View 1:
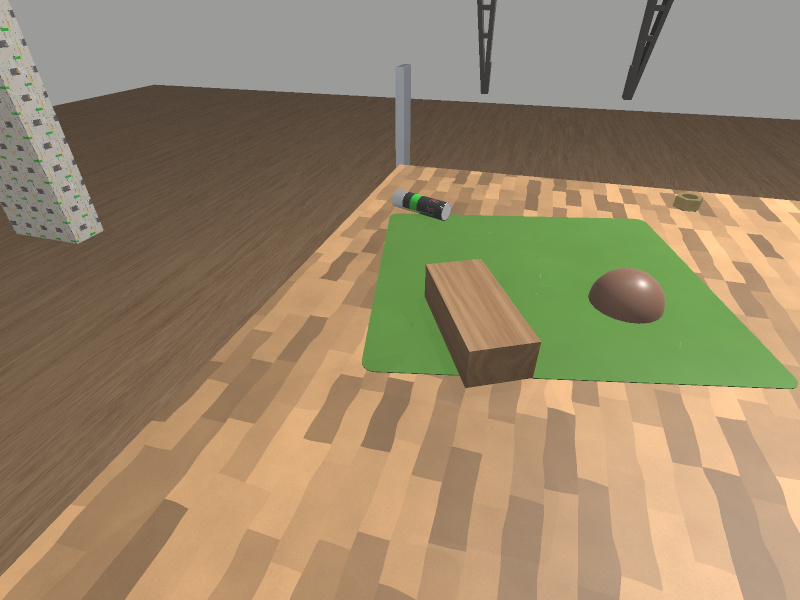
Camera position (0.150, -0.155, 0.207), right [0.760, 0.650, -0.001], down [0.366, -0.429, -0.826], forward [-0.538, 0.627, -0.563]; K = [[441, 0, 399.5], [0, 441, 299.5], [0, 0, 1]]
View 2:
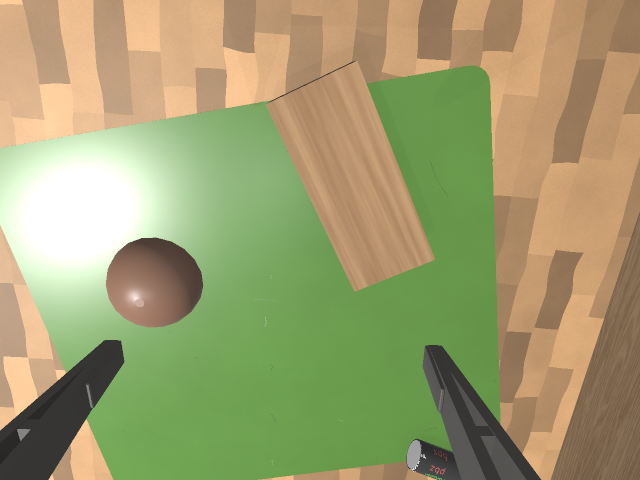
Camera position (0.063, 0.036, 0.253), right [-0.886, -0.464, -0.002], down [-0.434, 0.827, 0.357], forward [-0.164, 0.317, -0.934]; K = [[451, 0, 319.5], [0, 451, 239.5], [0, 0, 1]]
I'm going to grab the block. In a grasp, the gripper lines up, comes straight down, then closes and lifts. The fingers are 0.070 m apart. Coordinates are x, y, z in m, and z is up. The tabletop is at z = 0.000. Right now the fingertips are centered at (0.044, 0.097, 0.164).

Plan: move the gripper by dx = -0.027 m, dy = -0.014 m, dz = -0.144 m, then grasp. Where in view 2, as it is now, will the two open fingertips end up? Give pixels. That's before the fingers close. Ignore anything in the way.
(291, 192) and (422, 194)

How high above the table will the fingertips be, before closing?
0.019 m

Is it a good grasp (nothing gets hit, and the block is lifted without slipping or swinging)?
Yes

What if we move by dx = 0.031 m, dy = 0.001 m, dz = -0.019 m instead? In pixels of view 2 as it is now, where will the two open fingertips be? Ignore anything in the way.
(39, 266) and (306, 270)

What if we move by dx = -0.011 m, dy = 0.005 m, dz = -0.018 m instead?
(181, 344) and (433, 348)

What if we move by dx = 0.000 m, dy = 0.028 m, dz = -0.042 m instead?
(146, 341) and (353, 344)

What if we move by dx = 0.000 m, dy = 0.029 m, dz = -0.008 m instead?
(100, 413) and (360, 417)
